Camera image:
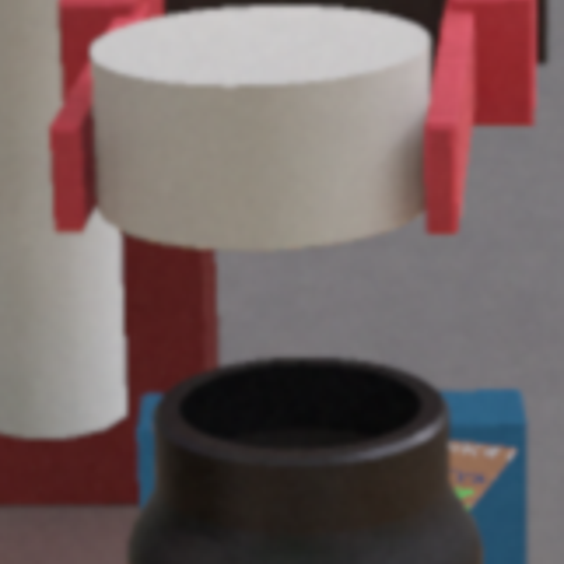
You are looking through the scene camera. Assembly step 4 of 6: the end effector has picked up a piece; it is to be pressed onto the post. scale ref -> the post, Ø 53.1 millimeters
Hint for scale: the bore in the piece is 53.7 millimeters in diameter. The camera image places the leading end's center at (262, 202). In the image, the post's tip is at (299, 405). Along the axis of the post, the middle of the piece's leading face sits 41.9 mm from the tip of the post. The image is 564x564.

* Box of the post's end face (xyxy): [158, 356, 443, 457]
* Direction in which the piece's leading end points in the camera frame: [0.06, 0.95, 0.30]
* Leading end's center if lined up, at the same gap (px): (294, 181)
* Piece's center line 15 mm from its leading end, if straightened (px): (260, 117)
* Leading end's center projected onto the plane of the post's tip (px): (269, 429)

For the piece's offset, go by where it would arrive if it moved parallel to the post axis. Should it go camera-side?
No.

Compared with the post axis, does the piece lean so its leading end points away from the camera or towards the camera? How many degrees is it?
0.9 deg towards
